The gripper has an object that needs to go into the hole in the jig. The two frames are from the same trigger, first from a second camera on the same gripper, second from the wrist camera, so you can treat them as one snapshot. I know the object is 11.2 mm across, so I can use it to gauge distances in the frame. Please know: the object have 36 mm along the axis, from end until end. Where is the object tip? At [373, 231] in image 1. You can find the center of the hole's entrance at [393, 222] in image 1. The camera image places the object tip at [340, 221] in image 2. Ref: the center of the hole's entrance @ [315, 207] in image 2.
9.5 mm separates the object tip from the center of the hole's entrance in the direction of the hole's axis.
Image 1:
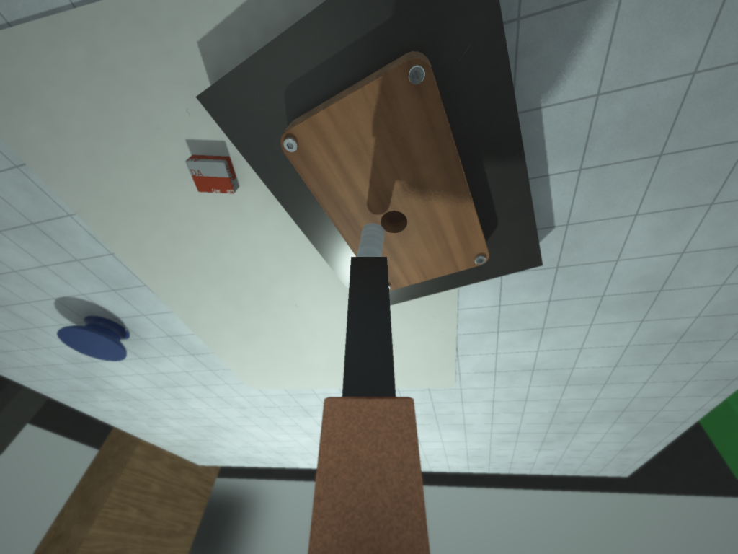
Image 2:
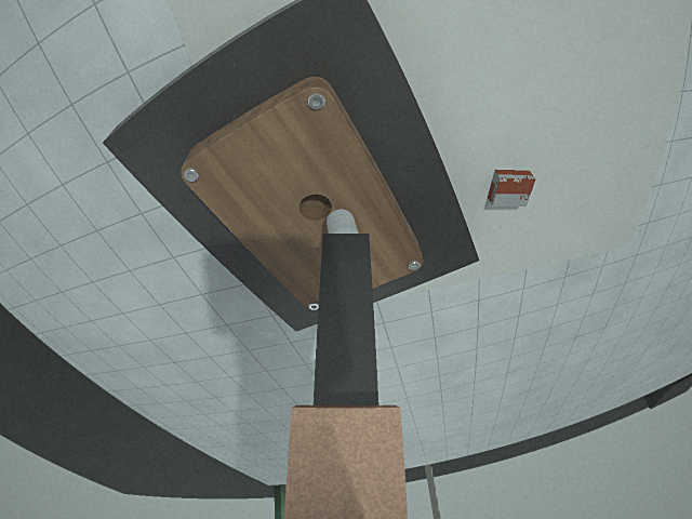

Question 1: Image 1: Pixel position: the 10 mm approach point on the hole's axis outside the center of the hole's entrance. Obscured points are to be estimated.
[393, 234]
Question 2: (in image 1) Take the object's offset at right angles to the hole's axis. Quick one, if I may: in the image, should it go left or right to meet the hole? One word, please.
right
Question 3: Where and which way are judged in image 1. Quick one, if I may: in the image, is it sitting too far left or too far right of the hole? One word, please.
left
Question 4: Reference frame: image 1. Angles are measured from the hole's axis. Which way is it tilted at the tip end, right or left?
right
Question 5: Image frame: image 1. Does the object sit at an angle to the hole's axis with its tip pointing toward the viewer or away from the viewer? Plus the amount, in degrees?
Toward, 10°
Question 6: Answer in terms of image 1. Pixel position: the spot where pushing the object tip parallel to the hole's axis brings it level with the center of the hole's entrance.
[374, 220]
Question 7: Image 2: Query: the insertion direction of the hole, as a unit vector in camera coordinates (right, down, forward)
[-0.08, -0.70, 0.71]
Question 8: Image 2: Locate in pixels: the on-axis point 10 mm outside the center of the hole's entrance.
[316, 222]
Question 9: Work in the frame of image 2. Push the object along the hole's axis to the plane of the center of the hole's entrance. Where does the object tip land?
[338, 207]
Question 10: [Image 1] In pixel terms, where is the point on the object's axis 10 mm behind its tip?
[370, 246]
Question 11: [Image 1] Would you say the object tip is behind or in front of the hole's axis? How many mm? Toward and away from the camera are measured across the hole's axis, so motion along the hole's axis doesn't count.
In front, 0.3 mm
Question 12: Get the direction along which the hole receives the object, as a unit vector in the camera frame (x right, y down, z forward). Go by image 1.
[0.08, -0.70, 0.71]
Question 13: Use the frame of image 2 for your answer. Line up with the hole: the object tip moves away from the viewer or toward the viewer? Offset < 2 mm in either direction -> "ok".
ok
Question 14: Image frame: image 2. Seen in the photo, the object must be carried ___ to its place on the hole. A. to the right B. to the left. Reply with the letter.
B
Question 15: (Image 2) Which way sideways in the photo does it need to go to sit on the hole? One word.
left
